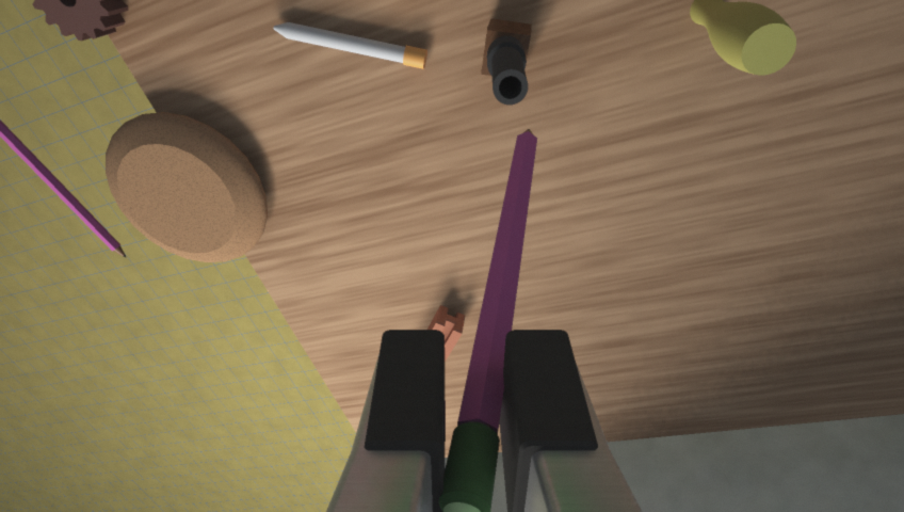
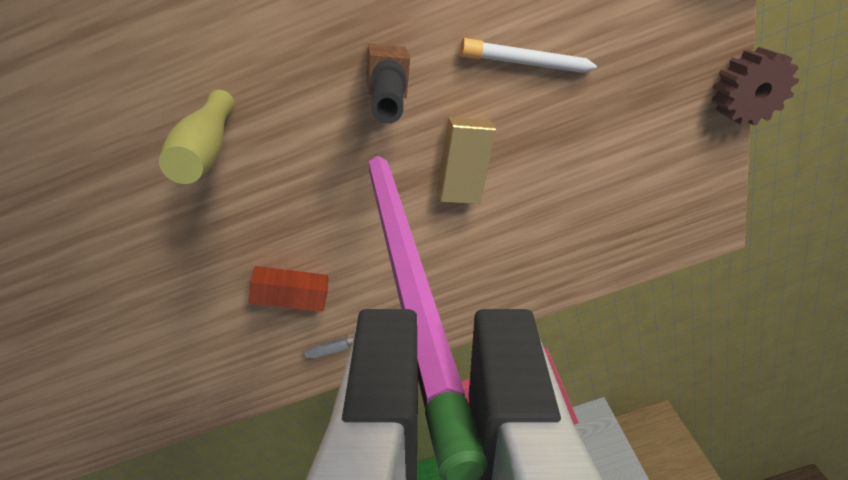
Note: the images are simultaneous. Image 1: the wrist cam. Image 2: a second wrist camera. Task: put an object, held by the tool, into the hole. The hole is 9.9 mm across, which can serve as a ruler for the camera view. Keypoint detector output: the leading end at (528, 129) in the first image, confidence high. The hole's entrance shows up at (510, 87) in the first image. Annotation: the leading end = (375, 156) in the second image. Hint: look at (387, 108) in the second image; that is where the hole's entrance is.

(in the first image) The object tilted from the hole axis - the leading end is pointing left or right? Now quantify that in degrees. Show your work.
Leading end at (528, 129)
50 mm back along its center line: (515, 204)
If it were straight, that would be at (542, 198)
The difference has a component of 27.1 px left
At about 3.77 px/mm, that's 27.1 / 3.77 = 7.2 mm
Its back end leans asin(7.2 / 50) = 8° that way, so its leading end points right
Answer: right, 8°

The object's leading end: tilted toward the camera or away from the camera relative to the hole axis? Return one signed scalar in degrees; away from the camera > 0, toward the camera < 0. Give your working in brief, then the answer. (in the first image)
If it were straight, the object would be seen about 22° from end-on
It's seen about 23° from end-on
Its back end leans 23 - 22 = 1° away from the camera, so its leading end points toward the camera
Answer: -1
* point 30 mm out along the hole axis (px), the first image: (513, 111)
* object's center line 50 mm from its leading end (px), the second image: (392, 215)
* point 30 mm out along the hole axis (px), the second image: (386, 130)
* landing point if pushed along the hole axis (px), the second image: (379, 111)
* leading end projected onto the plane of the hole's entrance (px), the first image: (519, 84)

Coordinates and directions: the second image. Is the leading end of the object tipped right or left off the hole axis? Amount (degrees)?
left, 8°
